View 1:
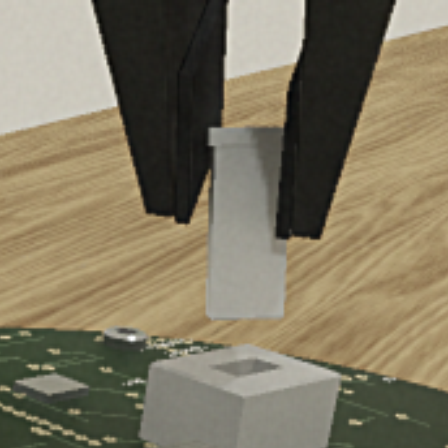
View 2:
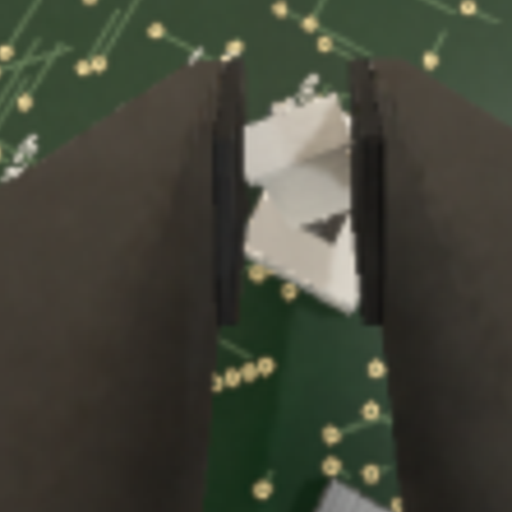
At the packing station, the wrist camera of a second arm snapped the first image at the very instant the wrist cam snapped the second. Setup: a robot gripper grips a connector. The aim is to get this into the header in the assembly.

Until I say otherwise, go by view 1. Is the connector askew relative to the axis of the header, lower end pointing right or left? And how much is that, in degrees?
8° right
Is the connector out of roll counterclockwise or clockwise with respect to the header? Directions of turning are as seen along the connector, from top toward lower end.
Clockwise
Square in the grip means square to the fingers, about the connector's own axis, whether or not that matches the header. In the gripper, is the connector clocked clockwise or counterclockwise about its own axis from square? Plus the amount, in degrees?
17° counterclockwise
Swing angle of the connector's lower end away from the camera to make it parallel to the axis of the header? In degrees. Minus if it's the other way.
7
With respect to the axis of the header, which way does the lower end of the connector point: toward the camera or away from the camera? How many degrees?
7° toward
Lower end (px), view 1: x=244, y=317
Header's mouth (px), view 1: x=246, y=367
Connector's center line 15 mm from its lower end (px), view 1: x=248, y=192
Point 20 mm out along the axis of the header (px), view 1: x=274, y=205
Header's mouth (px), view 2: x=333, y=199
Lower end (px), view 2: x=323, y=197
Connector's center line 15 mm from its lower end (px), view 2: x=303, y=159
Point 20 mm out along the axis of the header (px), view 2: x=338, y=169
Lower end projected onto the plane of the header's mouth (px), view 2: x=322, y=205
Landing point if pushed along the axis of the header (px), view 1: x=235, y=366
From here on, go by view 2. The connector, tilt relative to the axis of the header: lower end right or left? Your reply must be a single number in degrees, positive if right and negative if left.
9
